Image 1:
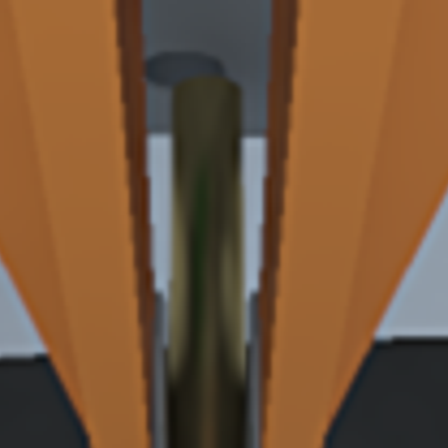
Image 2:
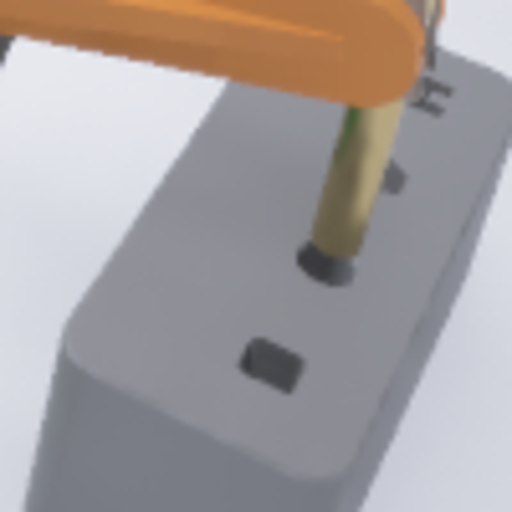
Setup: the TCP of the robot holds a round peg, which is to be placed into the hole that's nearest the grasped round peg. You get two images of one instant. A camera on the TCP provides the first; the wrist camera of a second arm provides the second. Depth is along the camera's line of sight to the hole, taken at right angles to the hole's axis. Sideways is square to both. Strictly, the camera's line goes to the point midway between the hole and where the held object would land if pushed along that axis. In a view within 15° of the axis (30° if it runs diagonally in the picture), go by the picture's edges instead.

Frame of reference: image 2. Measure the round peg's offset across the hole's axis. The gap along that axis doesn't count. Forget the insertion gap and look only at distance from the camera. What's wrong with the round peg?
Too far from the camera.
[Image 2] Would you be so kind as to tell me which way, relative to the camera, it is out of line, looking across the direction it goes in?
Away from the camera
